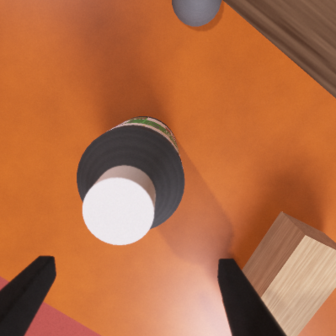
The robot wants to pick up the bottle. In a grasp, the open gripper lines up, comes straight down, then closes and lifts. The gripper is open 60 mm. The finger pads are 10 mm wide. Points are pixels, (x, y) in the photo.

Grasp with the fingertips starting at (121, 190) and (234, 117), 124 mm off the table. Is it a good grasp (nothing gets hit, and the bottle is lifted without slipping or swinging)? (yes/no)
no
